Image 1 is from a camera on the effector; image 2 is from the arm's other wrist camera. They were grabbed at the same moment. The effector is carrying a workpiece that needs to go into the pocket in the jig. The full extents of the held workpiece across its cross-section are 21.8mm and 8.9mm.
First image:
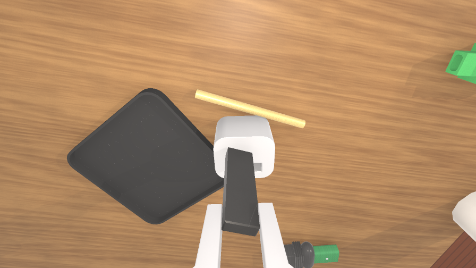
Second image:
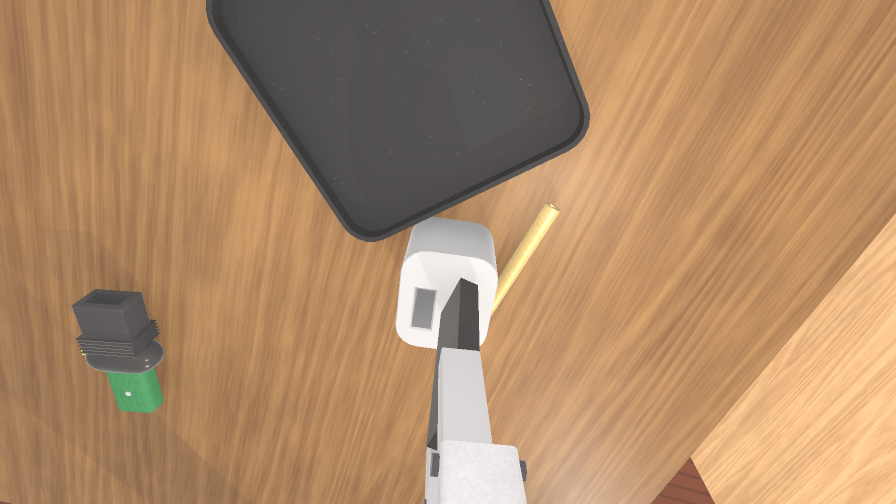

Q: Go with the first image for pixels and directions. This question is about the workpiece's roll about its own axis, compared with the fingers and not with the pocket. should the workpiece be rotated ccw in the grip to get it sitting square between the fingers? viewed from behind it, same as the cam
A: yes
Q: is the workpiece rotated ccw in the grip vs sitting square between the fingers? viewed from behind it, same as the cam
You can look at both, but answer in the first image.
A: no
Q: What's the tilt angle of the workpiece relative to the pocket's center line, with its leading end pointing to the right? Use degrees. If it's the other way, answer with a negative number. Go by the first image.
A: 0
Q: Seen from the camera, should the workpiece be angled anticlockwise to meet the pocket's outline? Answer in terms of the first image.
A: Yes
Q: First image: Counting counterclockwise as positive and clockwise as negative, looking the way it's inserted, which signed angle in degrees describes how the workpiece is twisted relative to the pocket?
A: -17°
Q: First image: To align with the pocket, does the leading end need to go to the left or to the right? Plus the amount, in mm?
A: Right, 8.5 mm
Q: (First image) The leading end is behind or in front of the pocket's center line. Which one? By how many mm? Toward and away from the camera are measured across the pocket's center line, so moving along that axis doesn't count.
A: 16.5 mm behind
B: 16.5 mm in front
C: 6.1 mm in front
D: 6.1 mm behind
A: B
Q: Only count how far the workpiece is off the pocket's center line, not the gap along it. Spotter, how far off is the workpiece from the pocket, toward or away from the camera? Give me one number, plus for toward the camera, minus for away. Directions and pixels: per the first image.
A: +16.5 mm
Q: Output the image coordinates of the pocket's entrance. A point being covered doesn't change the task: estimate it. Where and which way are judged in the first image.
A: (249, 167)
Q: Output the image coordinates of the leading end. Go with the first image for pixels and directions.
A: (238, 153)
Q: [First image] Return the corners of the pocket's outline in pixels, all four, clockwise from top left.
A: (236, 163), (261, 163), (261, 171), (237, 172)
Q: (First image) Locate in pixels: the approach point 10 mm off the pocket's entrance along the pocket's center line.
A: (249, 174)
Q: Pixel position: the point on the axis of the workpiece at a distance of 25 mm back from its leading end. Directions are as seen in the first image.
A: (239, 171)
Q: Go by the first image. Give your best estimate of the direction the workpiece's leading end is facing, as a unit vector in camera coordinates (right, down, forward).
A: [-0.01, -0.50, 0.87]
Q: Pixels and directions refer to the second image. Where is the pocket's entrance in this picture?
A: (423, 309)
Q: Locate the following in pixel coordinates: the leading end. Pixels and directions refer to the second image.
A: (459, 298)
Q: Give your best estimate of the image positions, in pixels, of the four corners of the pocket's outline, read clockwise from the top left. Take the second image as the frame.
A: (415, 288), (435, 290), (430, 329), (410, 327)
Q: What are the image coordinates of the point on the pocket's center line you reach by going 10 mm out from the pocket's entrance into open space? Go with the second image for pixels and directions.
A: (421, 321)
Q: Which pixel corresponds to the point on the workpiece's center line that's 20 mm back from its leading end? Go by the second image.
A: (458, 323)
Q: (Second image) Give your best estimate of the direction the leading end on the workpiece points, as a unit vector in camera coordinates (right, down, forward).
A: [0.05, -0.44, 0.90]
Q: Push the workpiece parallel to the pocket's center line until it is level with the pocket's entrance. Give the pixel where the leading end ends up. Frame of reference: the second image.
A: (459, 298)
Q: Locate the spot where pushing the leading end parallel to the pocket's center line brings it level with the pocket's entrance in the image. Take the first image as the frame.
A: (238, 153)
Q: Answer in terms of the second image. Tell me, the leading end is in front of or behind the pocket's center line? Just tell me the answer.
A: In front
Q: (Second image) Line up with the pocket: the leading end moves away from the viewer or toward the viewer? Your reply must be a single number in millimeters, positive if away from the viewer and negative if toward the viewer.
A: 8.3
